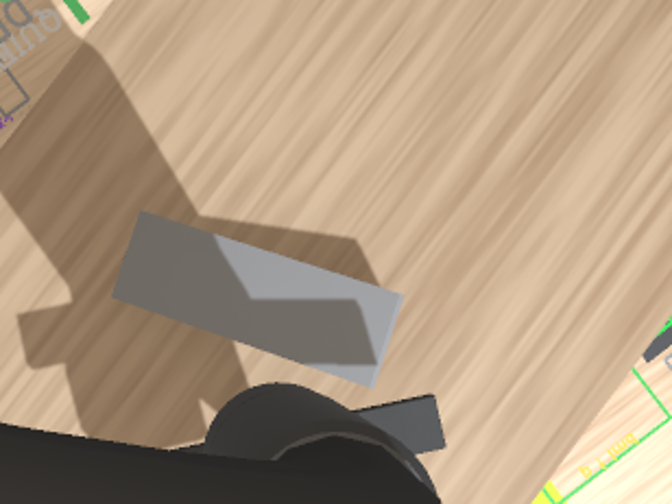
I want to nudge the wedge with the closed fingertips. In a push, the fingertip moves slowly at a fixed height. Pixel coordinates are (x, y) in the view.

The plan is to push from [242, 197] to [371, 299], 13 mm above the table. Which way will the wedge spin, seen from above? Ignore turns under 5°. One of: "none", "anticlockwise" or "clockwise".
clockwise
